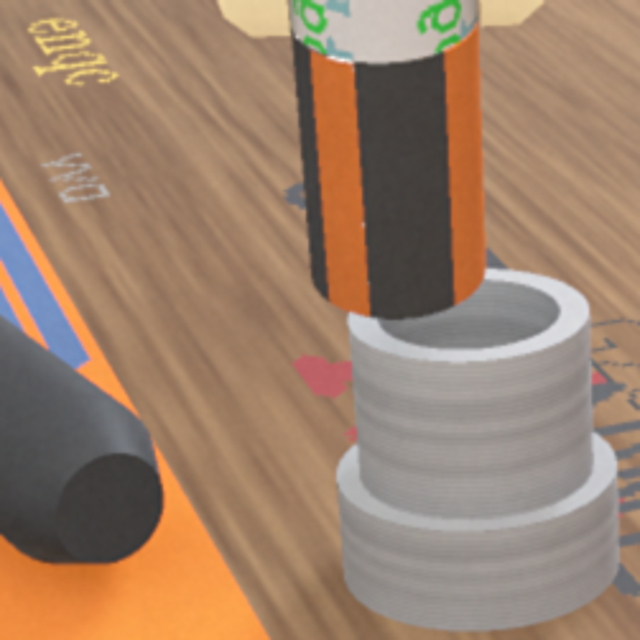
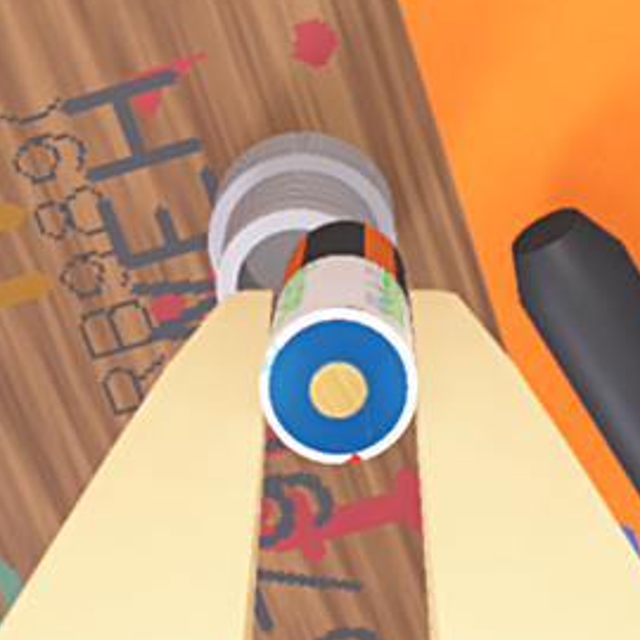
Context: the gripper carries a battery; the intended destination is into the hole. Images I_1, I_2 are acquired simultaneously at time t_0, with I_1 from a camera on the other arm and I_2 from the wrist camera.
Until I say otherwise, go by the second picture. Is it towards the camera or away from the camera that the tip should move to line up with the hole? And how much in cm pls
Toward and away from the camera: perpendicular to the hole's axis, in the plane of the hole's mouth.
away, 0.34 cm
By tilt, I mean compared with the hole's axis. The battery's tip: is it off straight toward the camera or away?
Away, by 12°.
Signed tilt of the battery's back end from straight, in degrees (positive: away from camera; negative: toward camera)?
-12°
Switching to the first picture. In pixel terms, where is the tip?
x=398, y=273
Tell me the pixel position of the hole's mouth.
x=468, y=313
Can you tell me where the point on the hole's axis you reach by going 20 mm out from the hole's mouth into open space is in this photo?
x=457, y=80
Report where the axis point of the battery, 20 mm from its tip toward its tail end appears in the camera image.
x=386, y=53
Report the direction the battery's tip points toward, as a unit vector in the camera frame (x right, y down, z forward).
[0.00, 0.76, 0.65]
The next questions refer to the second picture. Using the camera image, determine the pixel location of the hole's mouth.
x=299, y=287
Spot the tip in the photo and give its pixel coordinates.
x=345, y=279
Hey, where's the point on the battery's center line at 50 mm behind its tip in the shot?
x=338, y=387
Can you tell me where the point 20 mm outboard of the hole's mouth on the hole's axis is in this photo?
x=294, y=358
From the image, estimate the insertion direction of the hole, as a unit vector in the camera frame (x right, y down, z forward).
[0.00, -0.36, 0.93]
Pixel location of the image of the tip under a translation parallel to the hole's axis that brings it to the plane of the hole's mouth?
x=345, y=262
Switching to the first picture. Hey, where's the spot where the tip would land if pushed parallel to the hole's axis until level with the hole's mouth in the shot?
x=402, y=331
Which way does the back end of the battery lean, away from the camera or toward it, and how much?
Toward the camera, 12 degrees.
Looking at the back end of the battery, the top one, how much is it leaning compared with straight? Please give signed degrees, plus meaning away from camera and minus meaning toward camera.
-12°
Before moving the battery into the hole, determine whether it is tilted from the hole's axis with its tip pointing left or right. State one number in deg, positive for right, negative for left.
-1
